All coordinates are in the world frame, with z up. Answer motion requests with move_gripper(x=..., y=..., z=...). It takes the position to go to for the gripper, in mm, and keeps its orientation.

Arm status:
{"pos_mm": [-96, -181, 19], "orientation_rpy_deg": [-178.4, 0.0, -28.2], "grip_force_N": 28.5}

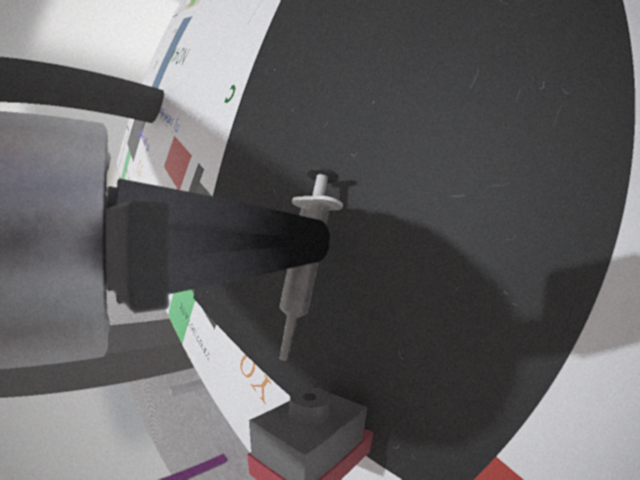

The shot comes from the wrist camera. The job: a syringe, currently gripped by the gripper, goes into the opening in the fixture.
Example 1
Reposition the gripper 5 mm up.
move_gripper(x=-96, y=-181, z=24)
